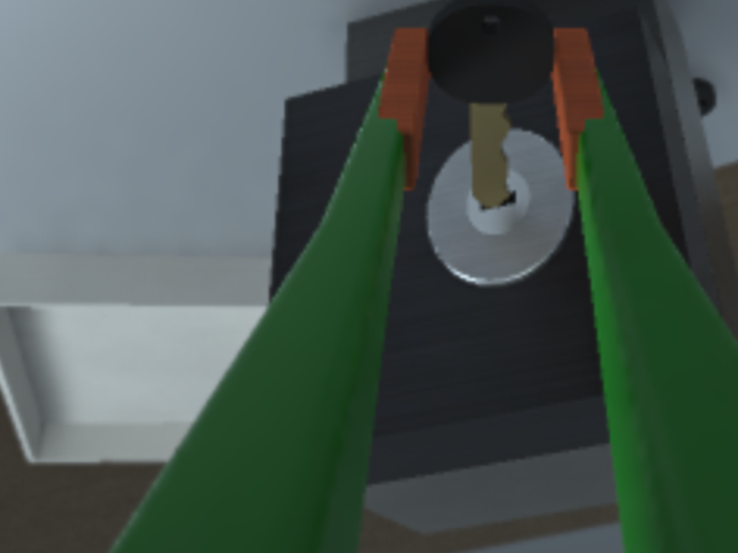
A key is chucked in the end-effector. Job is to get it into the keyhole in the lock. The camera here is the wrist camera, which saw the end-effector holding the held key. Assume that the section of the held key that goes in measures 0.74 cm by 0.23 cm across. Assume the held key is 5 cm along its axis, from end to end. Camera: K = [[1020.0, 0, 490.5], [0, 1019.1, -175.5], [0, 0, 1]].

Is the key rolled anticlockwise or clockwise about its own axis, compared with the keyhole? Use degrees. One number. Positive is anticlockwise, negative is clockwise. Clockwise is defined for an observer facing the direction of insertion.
-0.7
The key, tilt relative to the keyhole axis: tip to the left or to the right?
left
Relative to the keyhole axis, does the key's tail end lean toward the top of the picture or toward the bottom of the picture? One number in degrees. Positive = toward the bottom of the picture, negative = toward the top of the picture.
-18.7
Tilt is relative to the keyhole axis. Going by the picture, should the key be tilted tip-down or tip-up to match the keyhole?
tip-up
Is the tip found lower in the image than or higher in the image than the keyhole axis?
lower
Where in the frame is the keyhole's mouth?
(498, 201)
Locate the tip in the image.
(490, 202)
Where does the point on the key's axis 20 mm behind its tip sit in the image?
(490, 126)
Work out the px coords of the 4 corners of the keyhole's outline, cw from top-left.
(479, 199), (515, 190), (516, 203), (480, 211)
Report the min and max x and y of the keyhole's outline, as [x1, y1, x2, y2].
[479, 190, 516, 211]
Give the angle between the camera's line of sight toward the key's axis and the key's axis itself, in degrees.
41.8
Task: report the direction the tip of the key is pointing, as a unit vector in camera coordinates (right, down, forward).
[0.00, 0.88, 0.47]
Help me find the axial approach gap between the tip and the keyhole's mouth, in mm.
5.1
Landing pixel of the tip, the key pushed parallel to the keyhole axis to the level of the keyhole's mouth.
(499, 212)
